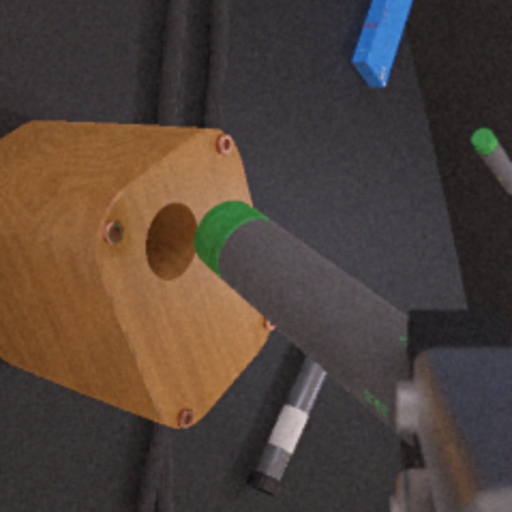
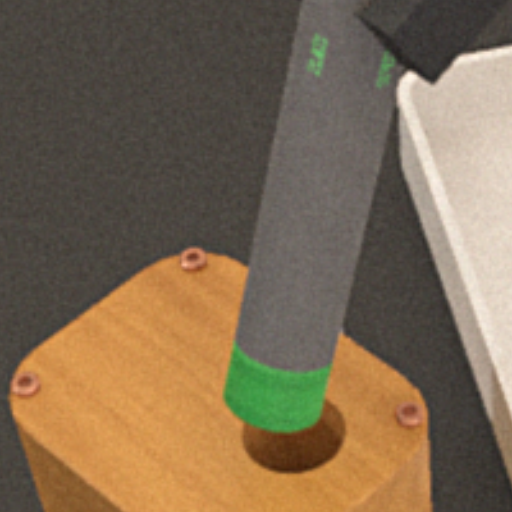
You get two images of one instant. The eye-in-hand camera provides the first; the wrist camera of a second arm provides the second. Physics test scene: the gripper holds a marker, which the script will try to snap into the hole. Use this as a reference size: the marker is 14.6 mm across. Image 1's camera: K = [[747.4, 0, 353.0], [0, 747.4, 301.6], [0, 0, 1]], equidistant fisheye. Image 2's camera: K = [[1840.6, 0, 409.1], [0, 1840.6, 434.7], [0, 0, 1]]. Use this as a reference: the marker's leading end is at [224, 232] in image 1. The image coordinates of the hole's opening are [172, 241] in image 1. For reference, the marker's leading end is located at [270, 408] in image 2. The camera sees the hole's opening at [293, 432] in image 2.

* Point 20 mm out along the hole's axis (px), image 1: [251, 256]
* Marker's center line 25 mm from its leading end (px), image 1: [294, 287]
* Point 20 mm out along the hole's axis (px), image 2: [282, 346]
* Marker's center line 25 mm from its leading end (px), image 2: [303, 258]
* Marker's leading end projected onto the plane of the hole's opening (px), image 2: [277, 452]
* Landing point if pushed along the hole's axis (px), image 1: [184, 226]
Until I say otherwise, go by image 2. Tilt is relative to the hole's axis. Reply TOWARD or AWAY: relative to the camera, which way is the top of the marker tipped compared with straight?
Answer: AWAY
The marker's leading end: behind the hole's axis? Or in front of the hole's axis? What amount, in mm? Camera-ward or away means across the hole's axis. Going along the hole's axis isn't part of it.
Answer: 3 mm in front
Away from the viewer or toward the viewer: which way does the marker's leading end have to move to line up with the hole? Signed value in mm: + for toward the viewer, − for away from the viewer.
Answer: -3
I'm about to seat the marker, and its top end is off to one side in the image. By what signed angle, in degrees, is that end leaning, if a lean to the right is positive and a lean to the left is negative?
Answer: 17.5°
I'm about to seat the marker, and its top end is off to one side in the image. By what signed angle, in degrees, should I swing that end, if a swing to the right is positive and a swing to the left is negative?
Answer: -17.5°
